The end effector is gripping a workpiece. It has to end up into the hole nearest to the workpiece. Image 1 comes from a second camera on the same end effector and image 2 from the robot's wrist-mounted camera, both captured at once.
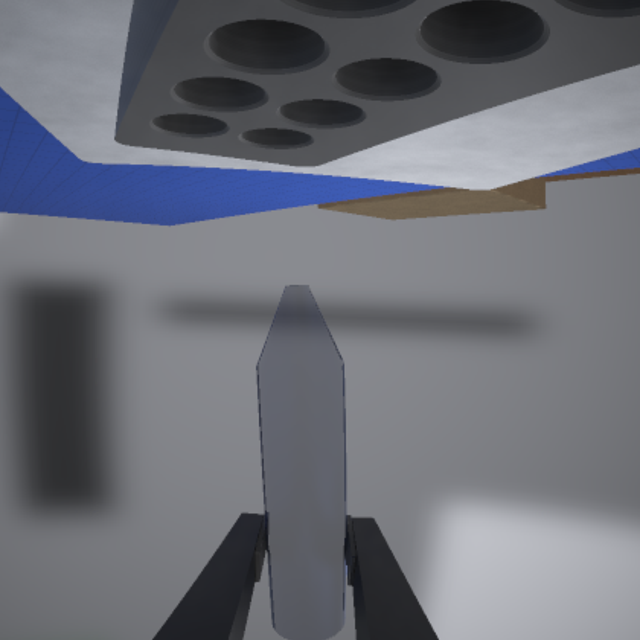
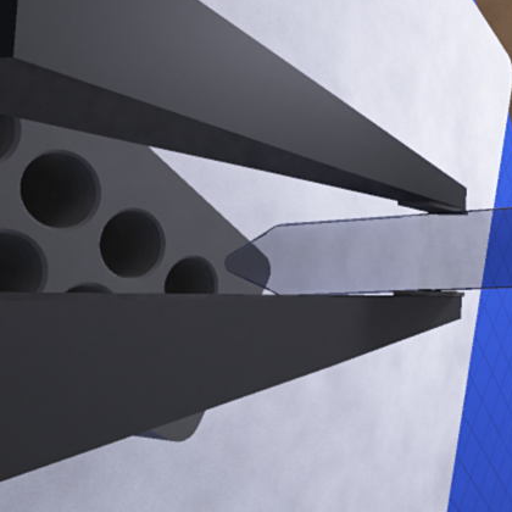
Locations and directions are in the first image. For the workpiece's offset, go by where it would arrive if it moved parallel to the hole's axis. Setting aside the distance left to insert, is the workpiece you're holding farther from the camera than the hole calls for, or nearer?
Nearer

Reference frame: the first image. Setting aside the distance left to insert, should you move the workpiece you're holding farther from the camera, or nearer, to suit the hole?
Farther

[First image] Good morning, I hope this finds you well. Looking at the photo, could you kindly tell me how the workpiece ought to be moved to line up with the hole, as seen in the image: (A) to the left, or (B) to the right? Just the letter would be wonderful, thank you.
B

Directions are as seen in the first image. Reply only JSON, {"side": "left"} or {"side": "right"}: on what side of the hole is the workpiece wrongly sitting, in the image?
{"side": "left"}

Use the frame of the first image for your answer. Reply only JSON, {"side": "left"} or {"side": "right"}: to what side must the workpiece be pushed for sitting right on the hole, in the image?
{"side": "right"}

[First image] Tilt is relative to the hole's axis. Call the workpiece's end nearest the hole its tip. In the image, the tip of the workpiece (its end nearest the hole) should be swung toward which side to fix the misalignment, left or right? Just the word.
right
